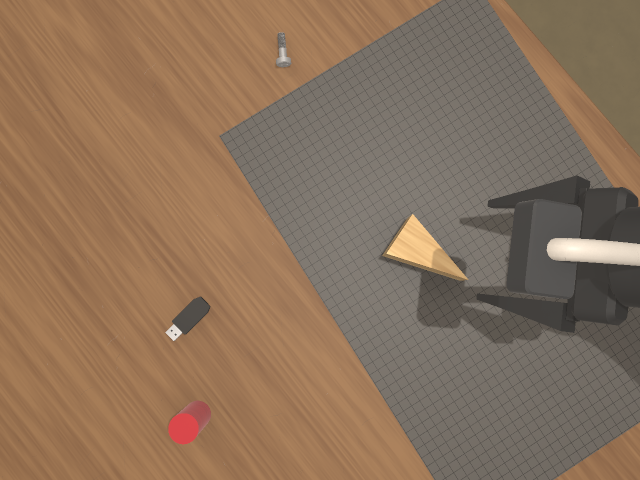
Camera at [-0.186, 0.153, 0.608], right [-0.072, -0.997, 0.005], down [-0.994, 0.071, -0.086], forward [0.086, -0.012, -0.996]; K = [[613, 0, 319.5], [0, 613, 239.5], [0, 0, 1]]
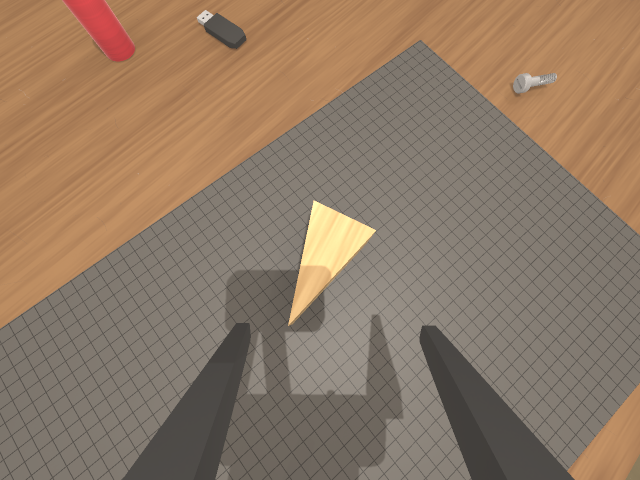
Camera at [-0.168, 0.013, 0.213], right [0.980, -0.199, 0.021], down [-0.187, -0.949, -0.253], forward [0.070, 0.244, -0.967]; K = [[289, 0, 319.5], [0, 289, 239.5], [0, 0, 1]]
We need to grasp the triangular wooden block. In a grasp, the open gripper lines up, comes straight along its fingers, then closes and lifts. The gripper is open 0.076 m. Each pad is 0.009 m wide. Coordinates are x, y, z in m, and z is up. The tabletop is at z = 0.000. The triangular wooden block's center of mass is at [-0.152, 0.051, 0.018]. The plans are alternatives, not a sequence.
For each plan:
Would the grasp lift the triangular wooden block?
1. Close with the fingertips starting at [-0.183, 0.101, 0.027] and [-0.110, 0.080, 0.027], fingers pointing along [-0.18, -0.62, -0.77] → No
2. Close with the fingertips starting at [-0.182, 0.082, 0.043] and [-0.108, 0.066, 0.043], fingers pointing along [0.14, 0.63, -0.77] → No
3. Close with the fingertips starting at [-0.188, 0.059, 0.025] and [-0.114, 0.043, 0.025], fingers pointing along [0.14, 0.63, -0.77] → Yes
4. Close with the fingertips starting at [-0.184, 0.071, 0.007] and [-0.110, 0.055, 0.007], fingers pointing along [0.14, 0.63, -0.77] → Yes
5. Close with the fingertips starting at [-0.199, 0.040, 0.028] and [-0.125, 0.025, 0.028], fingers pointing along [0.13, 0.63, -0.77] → Yes
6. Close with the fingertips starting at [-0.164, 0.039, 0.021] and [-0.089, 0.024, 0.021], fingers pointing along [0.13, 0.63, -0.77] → No
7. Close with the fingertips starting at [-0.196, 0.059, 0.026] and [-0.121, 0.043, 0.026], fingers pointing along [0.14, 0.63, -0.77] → Yes
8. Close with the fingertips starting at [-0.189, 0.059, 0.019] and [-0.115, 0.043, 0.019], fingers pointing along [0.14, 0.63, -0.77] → Yes
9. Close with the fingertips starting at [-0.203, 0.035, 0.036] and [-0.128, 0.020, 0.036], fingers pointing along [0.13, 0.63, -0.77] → No
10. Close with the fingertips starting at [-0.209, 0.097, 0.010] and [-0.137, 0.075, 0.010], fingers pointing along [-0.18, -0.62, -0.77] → No
